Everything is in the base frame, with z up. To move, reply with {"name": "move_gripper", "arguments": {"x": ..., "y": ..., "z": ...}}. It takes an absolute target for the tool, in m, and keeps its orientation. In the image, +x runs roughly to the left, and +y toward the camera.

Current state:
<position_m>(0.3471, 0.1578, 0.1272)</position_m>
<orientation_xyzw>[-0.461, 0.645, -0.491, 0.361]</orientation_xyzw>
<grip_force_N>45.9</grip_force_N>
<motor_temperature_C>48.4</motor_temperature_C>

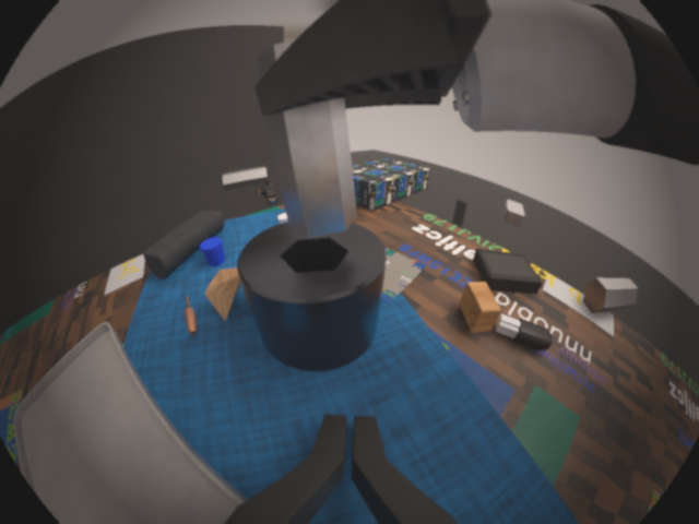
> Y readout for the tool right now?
0.1578
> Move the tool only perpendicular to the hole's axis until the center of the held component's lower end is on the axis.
{"name": "move_gripper", "arguments": {"x": 0.3515, "y": 0.1655, "z": 0.1272}}
